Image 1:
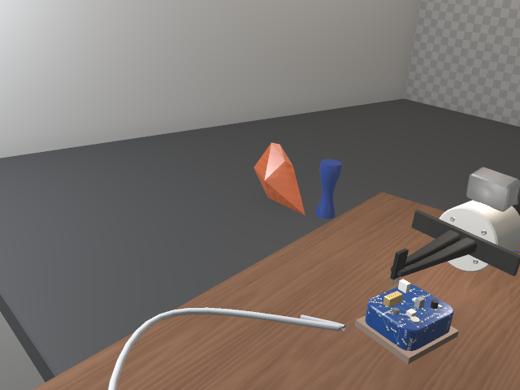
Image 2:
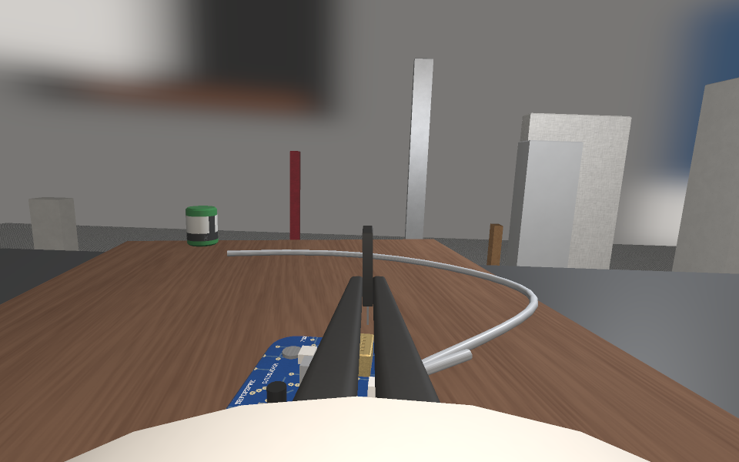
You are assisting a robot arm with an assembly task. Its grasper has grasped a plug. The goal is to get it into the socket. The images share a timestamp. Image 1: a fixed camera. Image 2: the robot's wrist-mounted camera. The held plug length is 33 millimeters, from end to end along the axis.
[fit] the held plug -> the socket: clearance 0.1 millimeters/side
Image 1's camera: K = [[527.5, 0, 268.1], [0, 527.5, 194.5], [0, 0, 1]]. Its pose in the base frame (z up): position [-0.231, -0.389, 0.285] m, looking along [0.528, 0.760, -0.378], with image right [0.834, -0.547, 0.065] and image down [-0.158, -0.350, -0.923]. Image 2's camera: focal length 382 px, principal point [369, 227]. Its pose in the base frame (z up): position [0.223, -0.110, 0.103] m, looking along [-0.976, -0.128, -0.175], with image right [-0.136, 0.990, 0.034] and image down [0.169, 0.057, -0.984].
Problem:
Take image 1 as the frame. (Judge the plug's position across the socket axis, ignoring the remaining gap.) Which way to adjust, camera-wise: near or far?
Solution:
Near.
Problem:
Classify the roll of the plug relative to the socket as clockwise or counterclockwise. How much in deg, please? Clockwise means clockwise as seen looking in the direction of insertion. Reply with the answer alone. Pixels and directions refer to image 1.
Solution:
counterclockwise, 4°
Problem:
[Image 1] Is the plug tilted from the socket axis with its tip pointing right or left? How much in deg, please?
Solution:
left, 2°
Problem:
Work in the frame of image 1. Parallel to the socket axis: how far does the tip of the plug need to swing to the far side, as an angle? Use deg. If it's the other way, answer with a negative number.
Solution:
0
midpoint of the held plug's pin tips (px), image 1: [394, 284]
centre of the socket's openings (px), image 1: [393, 295]
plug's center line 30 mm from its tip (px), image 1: [401, 254]
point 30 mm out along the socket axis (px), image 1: [399, 265]
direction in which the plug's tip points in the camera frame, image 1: [-0.10, 0.91, 0.39]
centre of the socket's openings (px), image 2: [363, 343]
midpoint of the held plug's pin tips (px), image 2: [367, 318]
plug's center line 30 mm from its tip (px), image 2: [367, 237]
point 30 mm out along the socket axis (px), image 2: [365, 265]
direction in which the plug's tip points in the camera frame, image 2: [0.00, 0.98, 0.19]
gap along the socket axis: 10.3 mm
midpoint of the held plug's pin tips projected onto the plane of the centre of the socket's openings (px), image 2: [366, 344]
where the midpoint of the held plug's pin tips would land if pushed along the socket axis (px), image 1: [393, 294]
